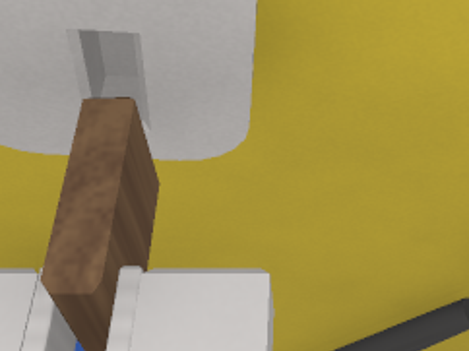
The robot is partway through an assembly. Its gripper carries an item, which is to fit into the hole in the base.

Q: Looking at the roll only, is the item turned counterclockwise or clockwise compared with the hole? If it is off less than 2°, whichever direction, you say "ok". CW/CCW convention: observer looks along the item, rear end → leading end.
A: Counterclockwise
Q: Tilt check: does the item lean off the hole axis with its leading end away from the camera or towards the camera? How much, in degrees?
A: 1° away
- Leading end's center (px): [125, 138]
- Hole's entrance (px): [111, 84]
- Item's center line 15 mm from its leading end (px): [103, 252]
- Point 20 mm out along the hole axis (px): [82, 228]
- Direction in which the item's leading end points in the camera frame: [0.00, -0.75, 0.66]
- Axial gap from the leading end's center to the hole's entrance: 7.8 mm
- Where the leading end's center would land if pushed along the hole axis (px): [134, 86]
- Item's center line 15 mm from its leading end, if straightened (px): [103, 253]
